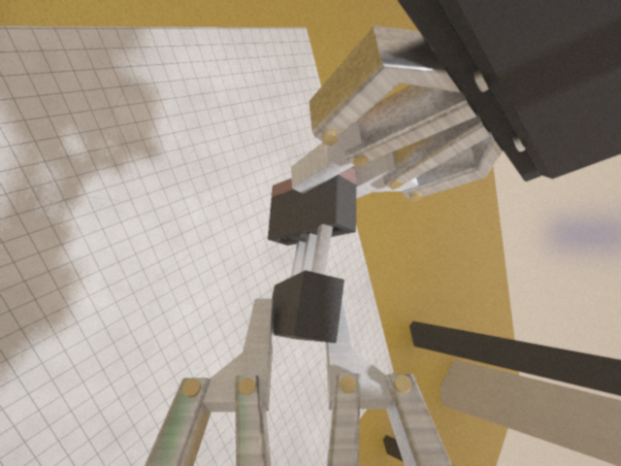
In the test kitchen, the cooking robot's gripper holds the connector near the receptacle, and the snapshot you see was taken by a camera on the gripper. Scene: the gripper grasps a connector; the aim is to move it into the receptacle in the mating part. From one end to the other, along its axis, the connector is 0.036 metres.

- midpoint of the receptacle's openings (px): (309, 236)
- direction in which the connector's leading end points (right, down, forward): [0.16, -0.93, 0.32]
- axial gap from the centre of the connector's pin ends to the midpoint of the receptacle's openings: 1 mm
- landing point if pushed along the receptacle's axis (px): (313, 231)
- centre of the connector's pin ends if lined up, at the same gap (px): (308, 239)
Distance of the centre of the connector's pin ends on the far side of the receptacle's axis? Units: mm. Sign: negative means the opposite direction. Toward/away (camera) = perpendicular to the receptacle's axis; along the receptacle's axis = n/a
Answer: -6
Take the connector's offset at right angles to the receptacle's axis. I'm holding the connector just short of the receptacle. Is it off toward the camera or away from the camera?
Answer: It's off toward the camera.
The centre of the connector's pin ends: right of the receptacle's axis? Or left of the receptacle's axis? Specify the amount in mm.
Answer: right, 1 mm
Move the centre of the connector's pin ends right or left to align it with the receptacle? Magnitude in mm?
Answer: left, 1 mm
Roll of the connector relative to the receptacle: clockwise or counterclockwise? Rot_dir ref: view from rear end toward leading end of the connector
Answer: counterclockwise
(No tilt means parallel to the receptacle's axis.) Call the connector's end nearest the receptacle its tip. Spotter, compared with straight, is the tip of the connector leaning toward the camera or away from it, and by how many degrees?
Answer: Away from the camera, 2°
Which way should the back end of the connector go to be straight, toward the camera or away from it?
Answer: Away from the camera, by 2°.
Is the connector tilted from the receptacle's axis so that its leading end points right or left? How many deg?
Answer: right, 6 degrees
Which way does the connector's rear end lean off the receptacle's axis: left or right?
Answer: left
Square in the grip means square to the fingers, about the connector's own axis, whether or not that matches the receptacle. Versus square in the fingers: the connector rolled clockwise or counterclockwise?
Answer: clockwise
